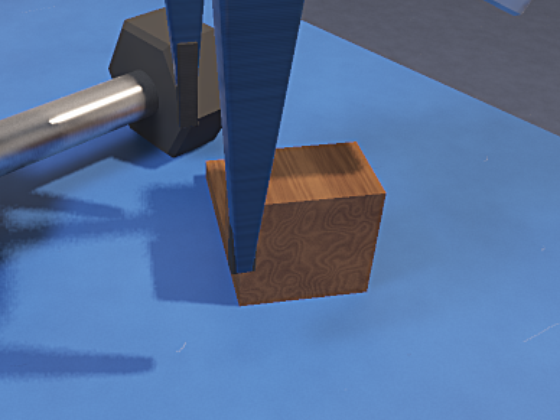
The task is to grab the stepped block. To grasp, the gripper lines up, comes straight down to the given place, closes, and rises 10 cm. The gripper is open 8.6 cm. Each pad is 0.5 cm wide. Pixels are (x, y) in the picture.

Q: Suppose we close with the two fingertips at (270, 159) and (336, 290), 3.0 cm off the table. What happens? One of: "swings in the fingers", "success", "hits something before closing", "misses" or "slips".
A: success
